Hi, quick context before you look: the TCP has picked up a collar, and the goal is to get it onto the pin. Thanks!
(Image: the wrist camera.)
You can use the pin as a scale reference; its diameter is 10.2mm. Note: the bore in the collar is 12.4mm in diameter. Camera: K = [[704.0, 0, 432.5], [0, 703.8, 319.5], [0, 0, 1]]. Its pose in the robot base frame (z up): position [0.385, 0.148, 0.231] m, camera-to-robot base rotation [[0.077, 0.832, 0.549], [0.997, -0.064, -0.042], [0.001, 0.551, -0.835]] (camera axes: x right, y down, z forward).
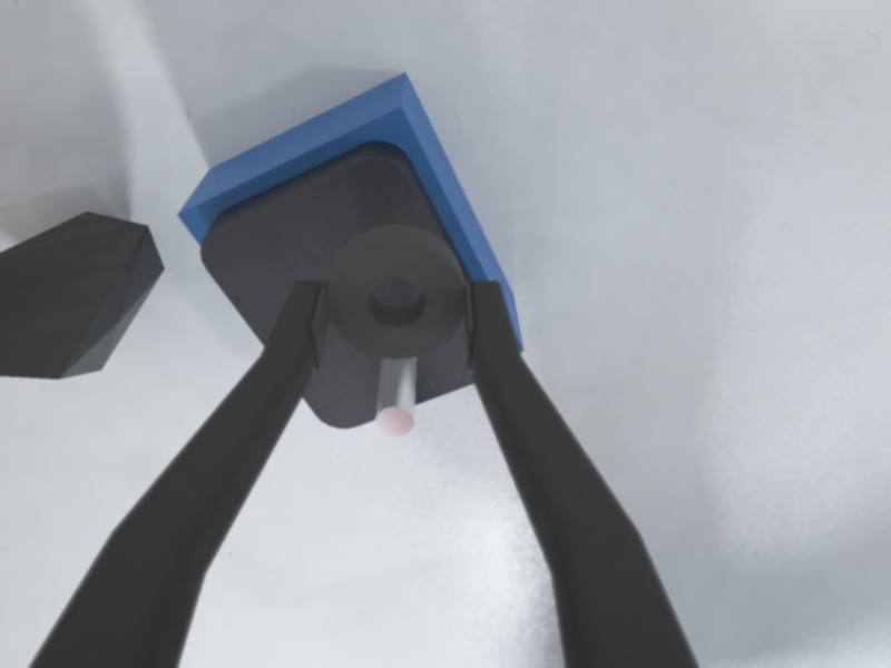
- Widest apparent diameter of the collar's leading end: 133 px
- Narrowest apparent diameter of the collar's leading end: 114 px
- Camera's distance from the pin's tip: 18.6 cm
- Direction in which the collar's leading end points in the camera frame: [-0.04, -0.55, 0.83]
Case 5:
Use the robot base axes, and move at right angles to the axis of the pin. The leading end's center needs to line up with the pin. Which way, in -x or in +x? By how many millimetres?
42.9 mm +x
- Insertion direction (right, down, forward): [0.00, -0.55, 0.83]
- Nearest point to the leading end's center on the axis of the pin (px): [394, 428]
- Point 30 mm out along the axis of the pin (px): [388, 511]
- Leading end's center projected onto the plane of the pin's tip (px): [397, 278]
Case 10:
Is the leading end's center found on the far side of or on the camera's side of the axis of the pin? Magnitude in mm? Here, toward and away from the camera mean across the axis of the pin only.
43.1 mm to the camera's side
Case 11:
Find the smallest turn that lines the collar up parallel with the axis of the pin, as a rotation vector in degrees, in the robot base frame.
[2, 0, 0]
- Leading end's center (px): [396, 284]
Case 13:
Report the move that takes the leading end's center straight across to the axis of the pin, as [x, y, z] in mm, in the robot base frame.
[42.9, -5.1, 0.0]
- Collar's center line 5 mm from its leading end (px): [396, 295]
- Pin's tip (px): [394, 421]
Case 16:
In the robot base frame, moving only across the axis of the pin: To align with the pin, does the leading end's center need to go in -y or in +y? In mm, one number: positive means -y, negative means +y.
5.1
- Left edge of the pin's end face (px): [375, 420]
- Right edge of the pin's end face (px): [414, 423]
